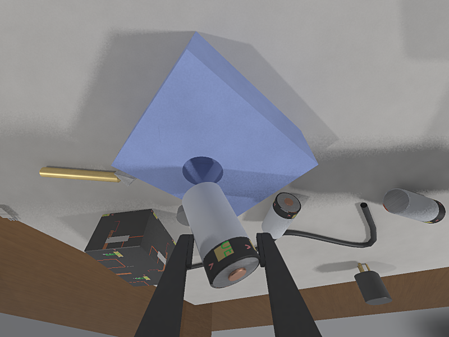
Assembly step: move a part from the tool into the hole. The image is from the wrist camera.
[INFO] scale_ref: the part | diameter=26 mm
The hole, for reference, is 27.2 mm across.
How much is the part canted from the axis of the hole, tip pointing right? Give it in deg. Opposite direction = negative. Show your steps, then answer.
Tip at [202, 197]
50 mm back along its center line: [236, 273]
If it were straight, that would be at [194, 283]
The difference has a component of 41.4 px right
At about 2.18 px/mm, that's 41.4 / 2.18 = 19.0 mm
Its tail end leans asin(19.0 / 50) = 22° that way, so its tip points left
Answer: -22
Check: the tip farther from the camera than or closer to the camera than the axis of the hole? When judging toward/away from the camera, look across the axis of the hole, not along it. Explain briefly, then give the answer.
Tip at [202, 197], hole at [202, 172]
Gap along the axis ≈ 15.9 mm
Pushed straight in, it lands at [203, 179]
Its miss has a component of 6.8 px farther from the camera
Scale that way ≈ 1.05 px/mm
Offset = 6.8 / 1.05 = 6.5 mm
Answer: Farther
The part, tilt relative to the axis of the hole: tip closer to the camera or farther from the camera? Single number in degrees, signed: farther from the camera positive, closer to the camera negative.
5
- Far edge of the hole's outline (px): [201, 185]
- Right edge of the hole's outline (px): [223, 174]
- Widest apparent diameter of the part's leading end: 42 px
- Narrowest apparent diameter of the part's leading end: 27 px
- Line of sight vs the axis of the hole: 44°
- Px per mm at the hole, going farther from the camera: 1.1
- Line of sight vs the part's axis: 50°
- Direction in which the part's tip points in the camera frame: [-0.39, -0.60, 0.70]
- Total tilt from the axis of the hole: 23°
